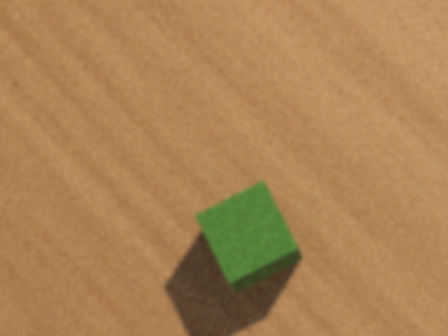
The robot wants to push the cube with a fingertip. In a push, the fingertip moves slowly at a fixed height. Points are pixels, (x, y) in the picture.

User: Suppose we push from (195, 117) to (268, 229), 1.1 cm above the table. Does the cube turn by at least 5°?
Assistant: Yes.
